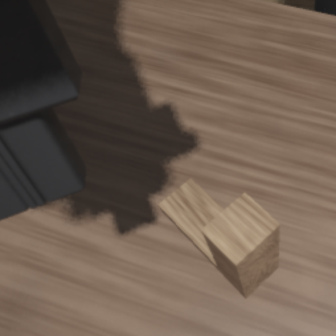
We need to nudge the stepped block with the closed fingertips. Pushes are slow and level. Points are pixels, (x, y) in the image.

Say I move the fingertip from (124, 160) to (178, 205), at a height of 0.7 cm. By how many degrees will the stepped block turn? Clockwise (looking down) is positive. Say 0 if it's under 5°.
0
